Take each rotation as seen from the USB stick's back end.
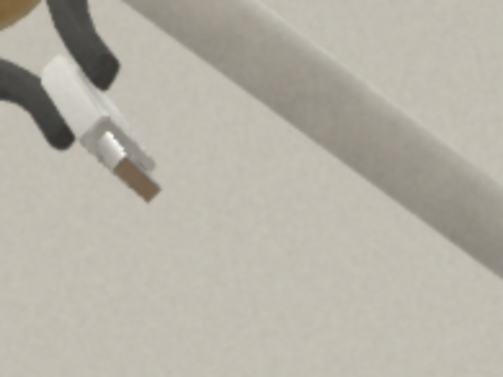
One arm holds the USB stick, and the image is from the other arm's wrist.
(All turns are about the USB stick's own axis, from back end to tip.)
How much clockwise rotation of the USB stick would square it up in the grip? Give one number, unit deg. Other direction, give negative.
12
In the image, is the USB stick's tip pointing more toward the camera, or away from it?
toward
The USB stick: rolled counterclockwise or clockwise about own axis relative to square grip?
counterclockwise
